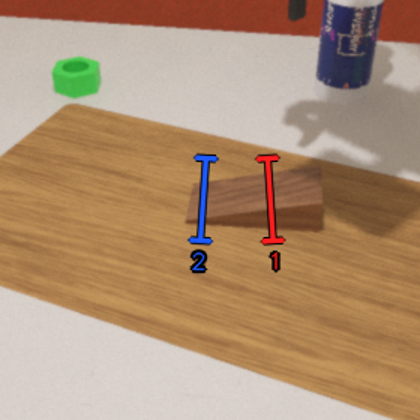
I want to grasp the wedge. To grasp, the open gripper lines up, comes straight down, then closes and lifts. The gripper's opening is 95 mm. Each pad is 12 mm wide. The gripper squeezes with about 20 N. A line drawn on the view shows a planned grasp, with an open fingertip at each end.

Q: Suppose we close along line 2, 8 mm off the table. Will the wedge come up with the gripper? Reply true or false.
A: false
